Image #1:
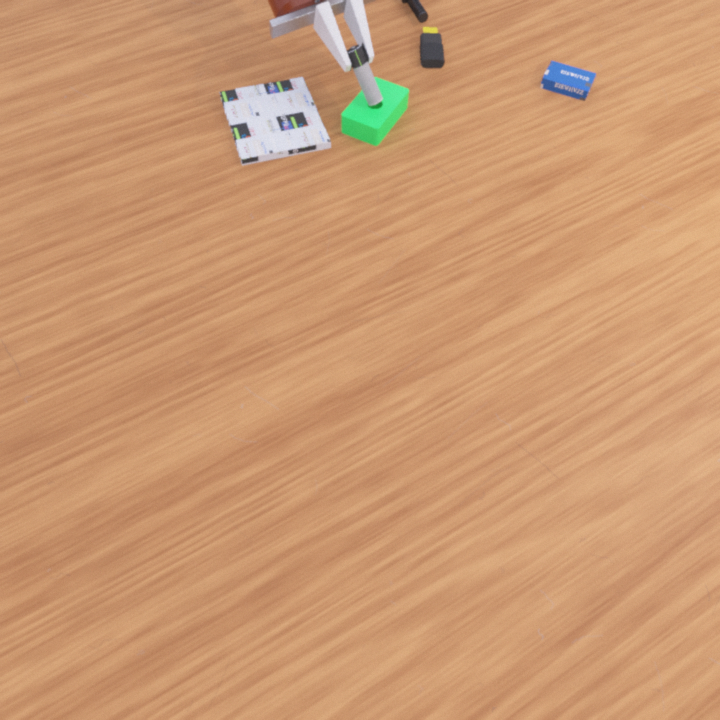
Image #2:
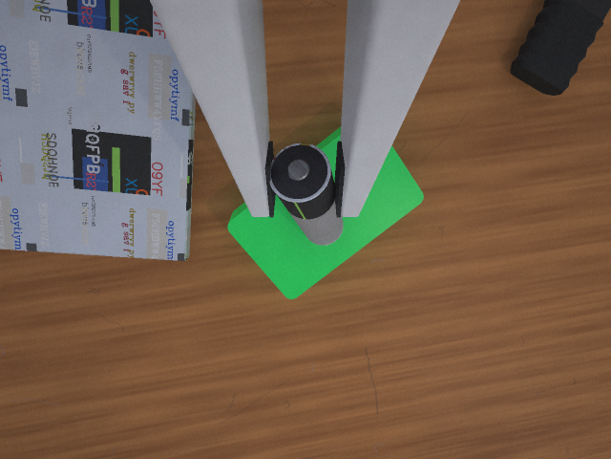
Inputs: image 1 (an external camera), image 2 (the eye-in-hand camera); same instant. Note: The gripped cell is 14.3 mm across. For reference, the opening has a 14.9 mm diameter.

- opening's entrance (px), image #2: (322, 217)
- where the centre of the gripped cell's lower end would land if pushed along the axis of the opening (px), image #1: (375, 105)
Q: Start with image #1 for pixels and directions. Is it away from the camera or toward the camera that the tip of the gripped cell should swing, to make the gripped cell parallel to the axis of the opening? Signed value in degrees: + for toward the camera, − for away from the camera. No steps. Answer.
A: -19
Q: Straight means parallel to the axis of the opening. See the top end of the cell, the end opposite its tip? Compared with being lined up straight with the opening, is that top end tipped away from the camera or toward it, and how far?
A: Away from the camera, 19 degrees.
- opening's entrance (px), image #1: (374, 103)
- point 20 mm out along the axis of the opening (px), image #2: (333, 231)
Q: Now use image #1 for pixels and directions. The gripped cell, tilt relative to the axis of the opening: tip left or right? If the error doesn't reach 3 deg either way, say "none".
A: right
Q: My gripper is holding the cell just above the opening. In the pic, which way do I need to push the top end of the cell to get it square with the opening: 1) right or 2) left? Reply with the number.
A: 1
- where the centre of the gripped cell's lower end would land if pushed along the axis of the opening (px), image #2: (321, 223)
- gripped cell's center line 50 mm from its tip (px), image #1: (353, 48)
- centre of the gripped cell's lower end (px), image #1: (375, 102)
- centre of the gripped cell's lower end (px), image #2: (323, 226)
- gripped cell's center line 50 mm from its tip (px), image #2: (298, 171)
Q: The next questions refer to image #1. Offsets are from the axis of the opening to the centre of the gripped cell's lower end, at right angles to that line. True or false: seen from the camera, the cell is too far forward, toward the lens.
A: True
